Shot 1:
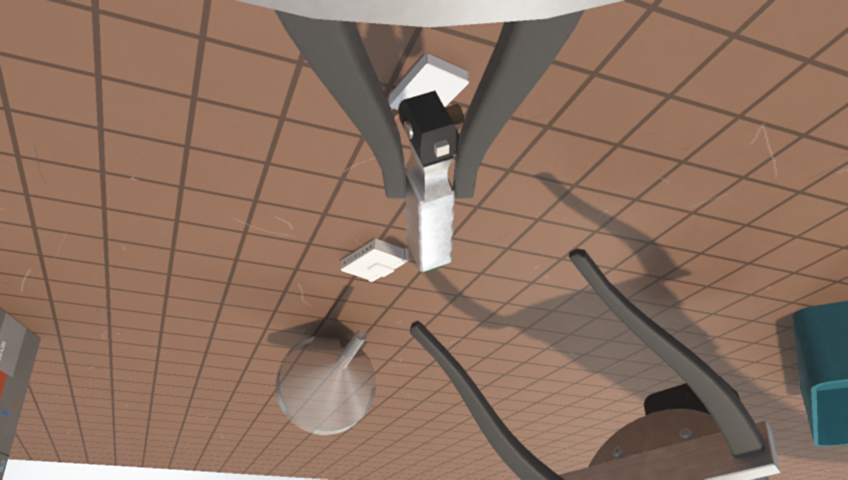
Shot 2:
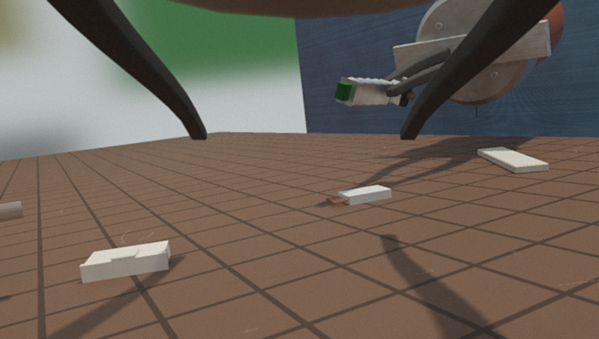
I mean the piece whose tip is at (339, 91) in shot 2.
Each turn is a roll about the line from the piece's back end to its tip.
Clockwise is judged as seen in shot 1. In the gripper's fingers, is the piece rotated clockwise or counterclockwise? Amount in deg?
22 degrees counterclockwise
